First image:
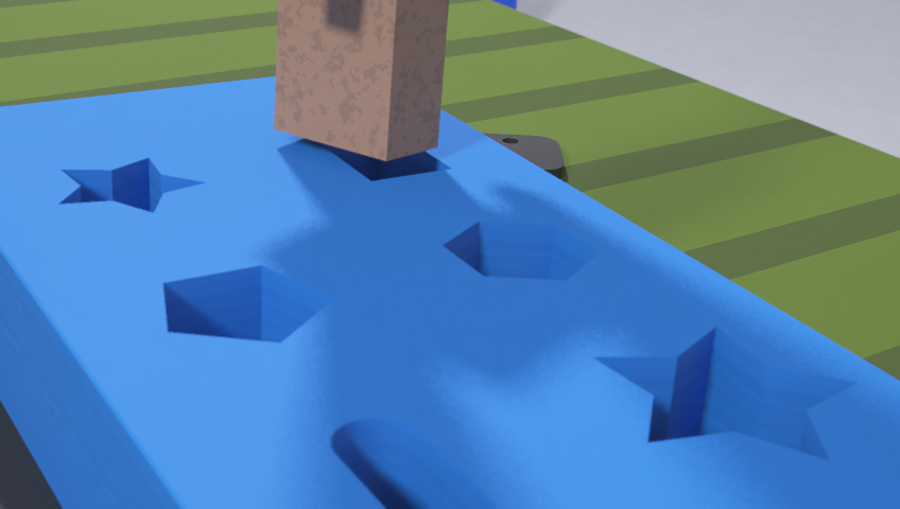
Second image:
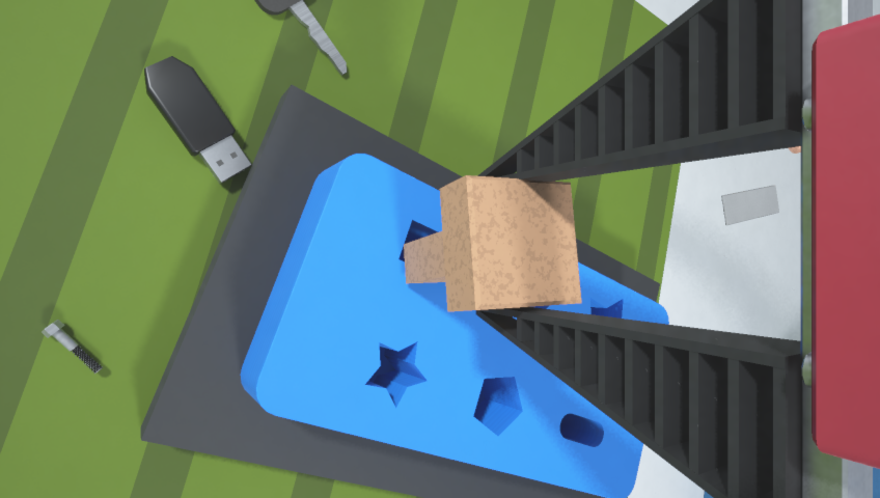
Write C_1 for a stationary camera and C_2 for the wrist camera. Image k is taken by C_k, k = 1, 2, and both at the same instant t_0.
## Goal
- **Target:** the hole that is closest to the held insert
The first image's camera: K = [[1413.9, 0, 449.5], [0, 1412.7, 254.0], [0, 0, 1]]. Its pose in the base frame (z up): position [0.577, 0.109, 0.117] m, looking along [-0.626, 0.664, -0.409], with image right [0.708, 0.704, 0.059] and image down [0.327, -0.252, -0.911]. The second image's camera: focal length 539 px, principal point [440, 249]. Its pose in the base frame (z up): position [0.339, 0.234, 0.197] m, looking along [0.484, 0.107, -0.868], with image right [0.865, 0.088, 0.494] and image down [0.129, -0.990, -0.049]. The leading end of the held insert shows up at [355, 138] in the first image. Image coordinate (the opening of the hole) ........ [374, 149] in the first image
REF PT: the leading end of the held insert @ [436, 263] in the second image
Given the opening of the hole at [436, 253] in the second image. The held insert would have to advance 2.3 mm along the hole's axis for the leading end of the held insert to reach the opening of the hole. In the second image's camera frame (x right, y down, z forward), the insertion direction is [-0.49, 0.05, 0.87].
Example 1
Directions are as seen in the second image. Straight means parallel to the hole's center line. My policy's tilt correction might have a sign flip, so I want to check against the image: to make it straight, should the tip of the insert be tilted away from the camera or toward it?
The tip should be tilted toward the camera.
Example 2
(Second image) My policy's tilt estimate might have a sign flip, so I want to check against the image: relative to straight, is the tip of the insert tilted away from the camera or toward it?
The tip is tilted away from the camera.
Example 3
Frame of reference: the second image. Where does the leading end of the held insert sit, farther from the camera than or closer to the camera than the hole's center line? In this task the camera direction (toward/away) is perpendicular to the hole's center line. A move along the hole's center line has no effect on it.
Closer
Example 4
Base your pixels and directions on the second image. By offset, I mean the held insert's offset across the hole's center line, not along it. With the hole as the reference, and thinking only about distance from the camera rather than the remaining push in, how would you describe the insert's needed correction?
Further from the camera
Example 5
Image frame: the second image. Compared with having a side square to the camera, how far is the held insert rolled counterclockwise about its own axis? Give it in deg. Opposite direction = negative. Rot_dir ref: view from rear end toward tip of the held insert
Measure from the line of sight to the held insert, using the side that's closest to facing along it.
-11
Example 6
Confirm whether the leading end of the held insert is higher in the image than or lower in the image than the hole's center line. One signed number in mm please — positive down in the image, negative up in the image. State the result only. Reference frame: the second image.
3
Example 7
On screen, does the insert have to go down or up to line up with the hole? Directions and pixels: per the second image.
Up
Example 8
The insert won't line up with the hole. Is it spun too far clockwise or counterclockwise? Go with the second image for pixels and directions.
It's spun 22° too far counterclockwise.
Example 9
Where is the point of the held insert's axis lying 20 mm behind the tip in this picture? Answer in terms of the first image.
[362, 9]
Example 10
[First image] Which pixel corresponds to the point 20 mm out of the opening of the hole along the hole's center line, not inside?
[379, 24]
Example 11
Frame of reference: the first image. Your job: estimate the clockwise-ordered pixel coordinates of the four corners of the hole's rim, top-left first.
[301, 130], [377, 120], [452, 168], [371, 181]
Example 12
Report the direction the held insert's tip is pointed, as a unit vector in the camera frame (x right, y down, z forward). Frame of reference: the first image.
[-0.08, 0.94, 0.32]
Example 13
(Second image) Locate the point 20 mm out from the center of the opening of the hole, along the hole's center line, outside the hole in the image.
[468, 250]
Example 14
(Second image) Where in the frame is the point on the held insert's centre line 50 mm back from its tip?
[528, 241]
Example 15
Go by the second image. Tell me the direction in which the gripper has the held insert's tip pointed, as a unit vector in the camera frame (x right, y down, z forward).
[-0.45, 0.13, 0.88]
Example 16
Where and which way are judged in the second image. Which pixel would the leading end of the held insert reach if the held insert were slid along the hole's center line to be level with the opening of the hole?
[433, 263]
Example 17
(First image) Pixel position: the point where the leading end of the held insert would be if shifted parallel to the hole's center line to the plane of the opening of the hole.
[354, 152]
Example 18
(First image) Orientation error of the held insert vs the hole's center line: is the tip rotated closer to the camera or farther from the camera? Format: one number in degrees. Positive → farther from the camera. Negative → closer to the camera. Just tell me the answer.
-5
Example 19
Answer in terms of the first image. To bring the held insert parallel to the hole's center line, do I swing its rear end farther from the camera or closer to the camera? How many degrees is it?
Closer, 5°
